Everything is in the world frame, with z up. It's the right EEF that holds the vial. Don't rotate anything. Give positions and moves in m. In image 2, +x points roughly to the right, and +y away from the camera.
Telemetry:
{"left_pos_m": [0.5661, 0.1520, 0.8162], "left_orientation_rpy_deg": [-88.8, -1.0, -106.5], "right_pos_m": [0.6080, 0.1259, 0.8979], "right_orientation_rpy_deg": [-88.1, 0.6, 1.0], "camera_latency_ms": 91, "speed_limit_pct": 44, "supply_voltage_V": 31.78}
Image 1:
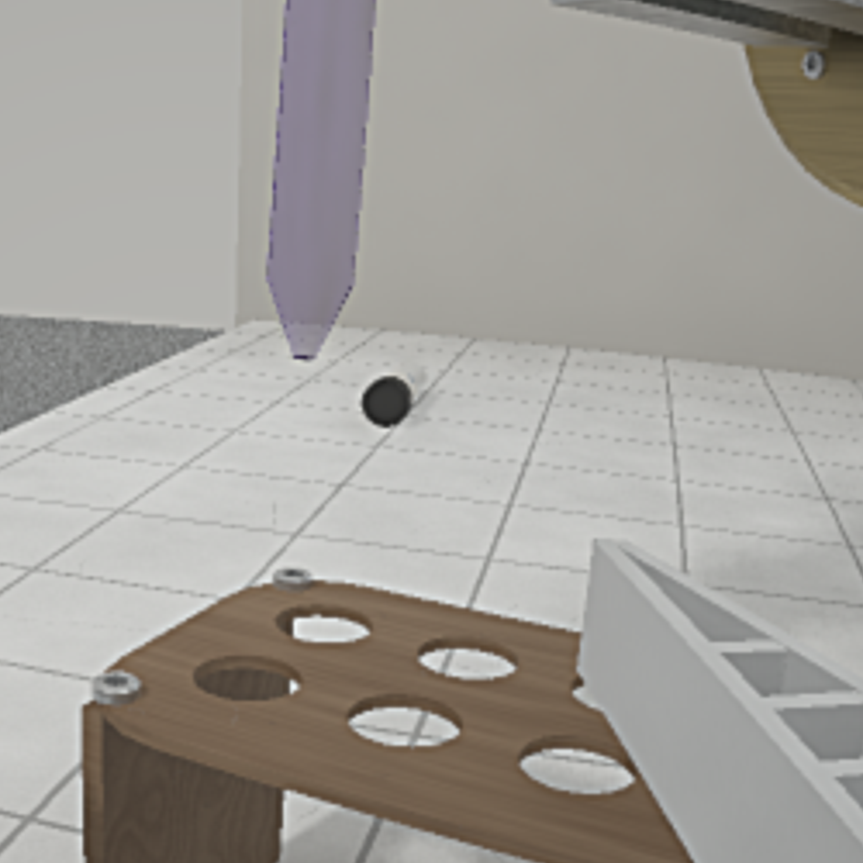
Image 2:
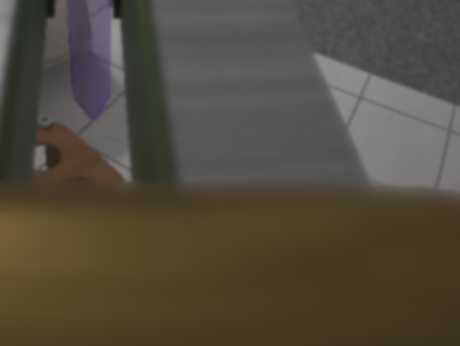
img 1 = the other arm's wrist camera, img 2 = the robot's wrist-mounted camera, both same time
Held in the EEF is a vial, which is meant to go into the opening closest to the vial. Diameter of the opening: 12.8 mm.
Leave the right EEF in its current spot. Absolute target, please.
[0.6080, 0.1259, 0.8979]
